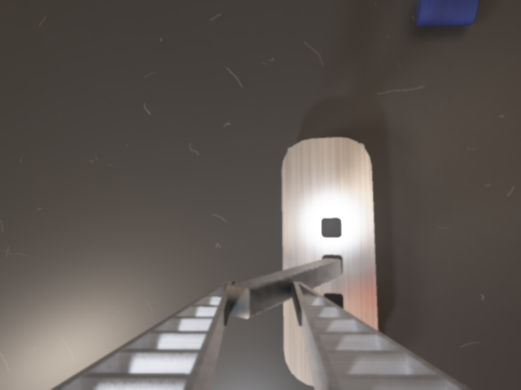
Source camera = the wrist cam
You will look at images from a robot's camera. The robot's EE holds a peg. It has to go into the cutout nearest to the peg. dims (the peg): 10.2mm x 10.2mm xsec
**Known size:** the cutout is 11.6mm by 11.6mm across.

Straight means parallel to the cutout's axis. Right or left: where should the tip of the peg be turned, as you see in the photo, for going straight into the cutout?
left
